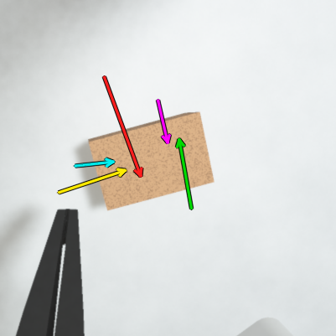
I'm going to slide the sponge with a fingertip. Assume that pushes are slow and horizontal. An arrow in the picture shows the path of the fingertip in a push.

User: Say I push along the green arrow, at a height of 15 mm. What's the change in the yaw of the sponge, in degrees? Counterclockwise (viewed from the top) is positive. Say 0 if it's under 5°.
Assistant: 36
